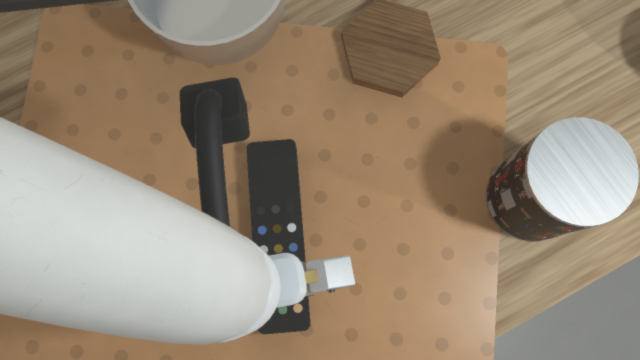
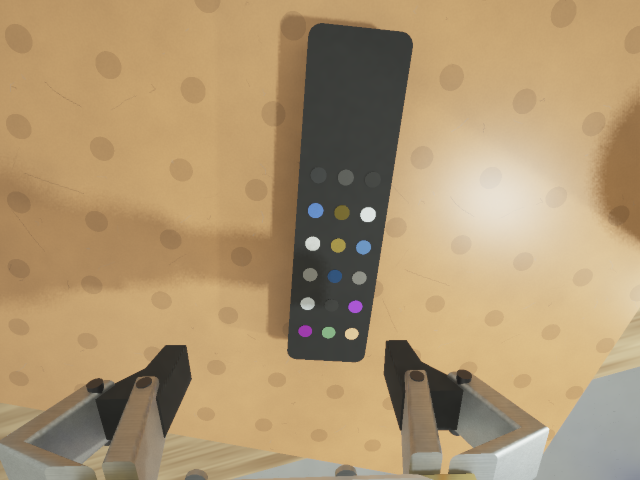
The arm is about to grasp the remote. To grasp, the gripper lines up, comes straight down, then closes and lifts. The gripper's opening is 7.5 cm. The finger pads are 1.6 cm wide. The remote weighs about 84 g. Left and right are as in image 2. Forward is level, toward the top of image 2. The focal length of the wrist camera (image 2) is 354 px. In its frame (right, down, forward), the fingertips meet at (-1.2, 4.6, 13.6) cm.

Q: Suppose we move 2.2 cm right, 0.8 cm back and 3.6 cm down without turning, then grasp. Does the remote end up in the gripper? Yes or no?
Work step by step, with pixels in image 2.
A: Open fingertips: (261, 326) and (413, 323)
Their height above the table: 2.3 cm
Way in: clear.
Between the pads: nothing. They close 0.6 cm short of it.
Answer: No

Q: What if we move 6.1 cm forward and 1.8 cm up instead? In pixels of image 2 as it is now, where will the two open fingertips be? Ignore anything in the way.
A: (141, 225) and (410, 221)

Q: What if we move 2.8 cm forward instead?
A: (179, 298) and (389, 294)
